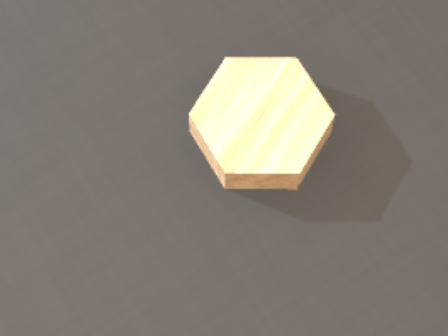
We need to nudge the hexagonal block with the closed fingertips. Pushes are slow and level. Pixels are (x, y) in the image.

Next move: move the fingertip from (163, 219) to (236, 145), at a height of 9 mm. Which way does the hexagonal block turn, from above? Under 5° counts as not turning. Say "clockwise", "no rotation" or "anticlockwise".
no rotation
